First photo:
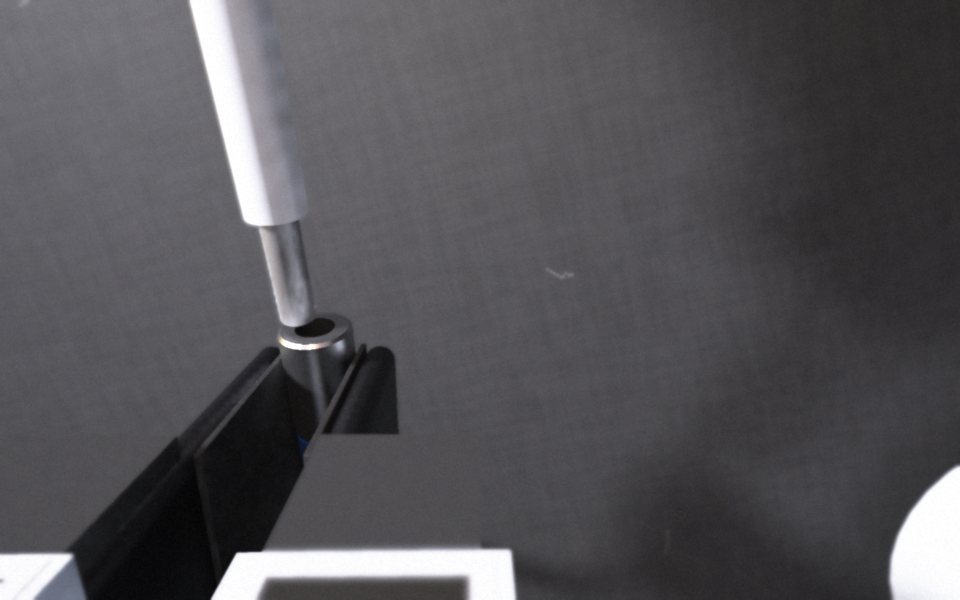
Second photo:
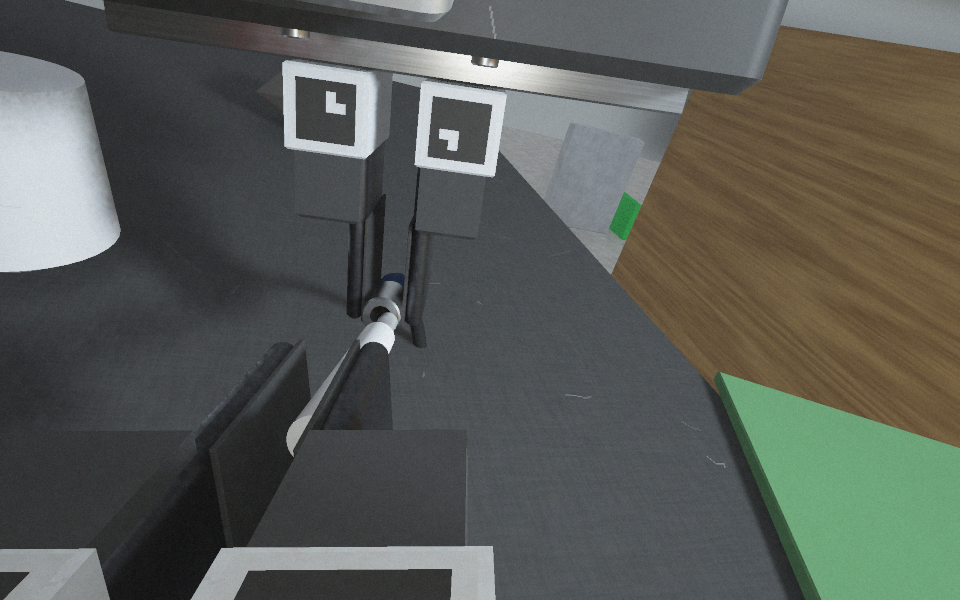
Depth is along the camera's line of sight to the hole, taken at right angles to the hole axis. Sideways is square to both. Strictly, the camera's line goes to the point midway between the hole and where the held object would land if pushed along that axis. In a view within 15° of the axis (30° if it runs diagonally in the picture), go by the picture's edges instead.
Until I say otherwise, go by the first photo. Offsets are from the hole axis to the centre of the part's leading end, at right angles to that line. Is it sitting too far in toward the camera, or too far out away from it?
Too far out away from it
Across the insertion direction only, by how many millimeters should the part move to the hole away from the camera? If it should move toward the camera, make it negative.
-1.3 mm
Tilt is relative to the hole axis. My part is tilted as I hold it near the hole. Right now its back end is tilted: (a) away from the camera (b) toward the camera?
b
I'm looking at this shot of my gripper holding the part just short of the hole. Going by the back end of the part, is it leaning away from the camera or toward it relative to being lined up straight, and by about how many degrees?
Toward the camera, 5.1°
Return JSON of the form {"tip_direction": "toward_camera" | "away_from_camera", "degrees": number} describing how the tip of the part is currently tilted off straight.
{"tip_direction": "away_from_camera", "degrees": 5.1}
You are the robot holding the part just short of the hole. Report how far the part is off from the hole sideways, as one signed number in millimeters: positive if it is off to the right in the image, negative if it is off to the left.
-1.7 mm
